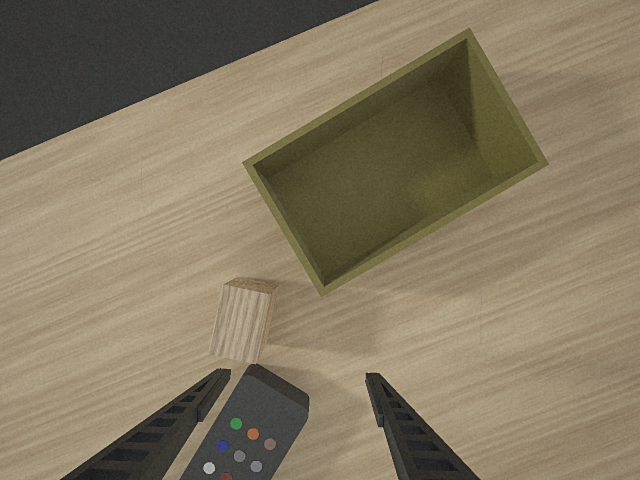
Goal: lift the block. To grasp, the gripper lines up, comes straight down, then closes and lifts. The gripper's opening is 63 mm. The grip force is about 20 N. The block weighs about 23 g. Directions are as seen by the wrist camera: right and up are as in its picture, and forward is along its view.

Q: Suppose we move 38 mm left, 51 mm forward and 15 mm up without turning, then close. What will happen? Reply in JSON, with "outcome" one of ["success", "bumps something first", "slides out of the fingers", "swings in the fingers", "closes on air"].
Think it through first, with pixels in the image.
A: Open fingertips: (191, 316) and (292, 319)
Their height above the table: 14 mm
Way in: clear.
The fingers overlap it by 21 mm from their tips.
Width at the pads: 28 mm
Once gripped, the pads press on it about 10° from head-on.
Weight: about 23 g
Center of mass: (246, 316), 2 mm horizontally from the middle of where it's gripped
The pads can hold that.
Answer: {"outcome": "success"}

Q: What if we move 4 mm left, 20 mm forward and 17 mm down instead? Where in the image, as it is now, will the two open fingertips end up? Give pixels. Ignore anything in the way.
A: (233, 390) and (352, 393)

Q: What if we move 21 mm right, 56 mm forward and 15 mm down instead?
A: (286, 362) and (385, 365)

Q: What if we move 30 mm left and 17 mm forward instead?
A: (182, 360) and (303, 363)

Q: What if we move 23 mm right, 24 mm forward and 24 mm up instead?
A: (285, 311) and (401, 315)

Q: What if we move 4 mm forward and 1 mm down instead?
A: (233, 371) and (363, 375)

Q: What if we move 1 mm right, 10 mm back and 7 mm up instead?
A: (227, 367) and (370, 371)

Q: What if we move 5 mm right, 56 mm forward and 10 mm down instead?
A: (262, 354) and (361, 356)

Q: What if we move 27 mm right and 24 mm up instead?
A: (288, 322) and (422, 326)
